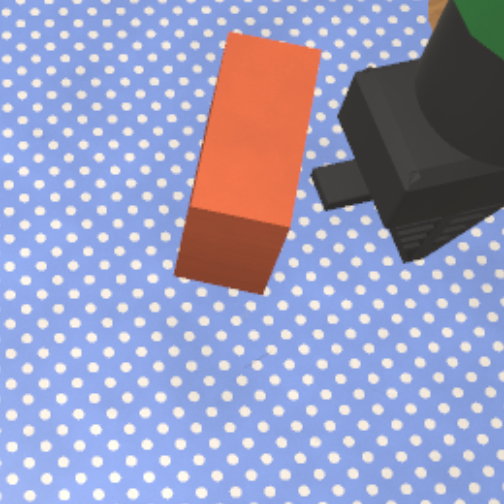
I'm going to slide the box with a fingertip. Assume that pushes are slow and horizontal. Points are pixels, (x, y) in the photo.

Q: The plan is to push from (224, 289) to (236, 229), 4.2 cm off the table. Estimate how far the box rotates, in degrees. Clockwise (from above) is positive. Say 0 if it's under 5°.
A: 0
